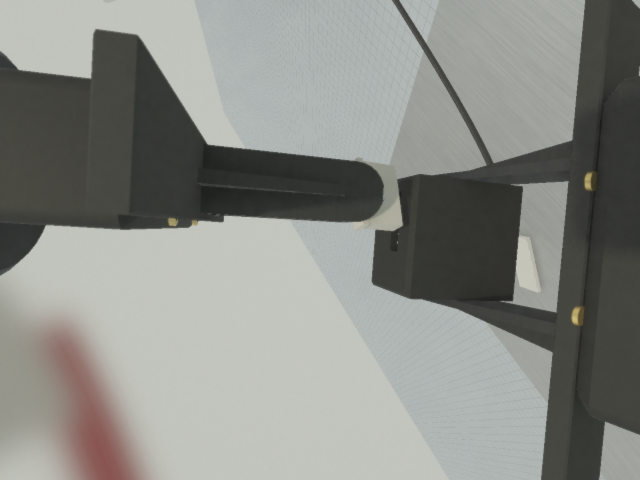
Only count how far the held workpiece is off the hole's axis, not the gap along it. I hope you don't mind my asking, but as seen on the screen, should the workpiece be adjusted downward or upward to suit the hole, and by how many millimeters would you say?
Downward, 8 mm

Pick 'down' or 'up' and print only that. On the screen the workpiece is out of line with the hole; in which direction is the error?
up

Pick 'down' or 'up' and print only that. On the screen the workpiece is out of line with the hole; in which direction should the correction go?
down

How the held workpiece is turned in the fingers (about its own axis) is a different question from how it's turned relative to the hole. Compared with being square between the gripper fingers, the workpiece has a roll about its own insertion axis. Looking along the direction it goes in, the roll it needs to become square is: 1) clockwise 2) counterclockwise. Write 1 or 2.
1

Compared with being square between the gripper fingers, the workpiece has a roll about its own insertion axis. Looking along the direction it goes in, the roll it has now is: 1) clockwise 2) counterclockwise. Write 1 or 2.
2

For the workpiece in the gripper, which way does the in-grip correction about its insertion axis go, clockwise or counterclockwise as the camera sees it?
clockwise

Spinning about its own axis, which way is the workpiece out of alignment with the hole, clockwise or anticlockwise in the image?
It's out anticlockwise.

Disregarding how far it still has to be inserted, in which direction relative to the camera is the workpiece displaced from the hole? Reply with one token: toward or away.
toward

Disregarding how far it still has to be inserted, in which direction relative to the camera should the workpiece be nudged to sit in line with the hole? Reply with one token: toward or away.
away

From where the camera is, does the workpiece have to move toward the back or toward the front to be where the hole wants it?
back

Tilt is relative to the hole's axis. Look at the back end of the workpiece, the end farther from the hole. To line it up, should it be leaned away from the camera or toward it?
Away
